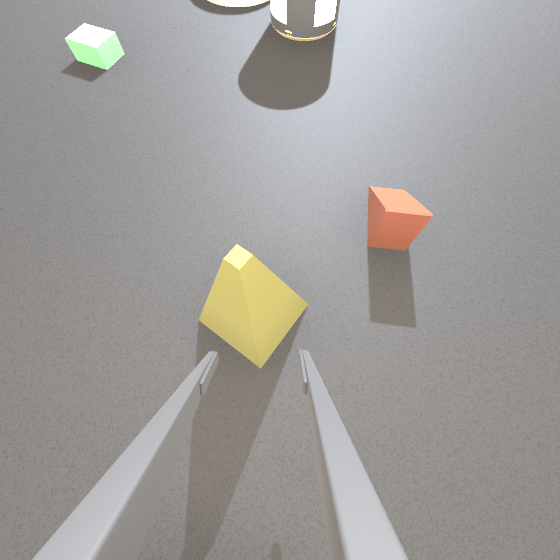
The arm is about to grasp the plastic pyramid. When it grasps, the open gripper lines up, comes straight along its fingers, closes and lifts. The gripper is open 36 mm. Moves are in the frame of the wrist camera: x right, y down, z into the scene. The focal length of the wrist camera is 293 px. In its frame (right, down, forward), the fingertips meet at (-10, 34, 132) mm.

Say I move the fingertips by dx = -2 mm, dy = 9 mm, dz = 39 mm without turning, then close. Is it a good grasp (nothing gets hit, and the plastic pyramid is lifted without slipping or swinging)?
No.
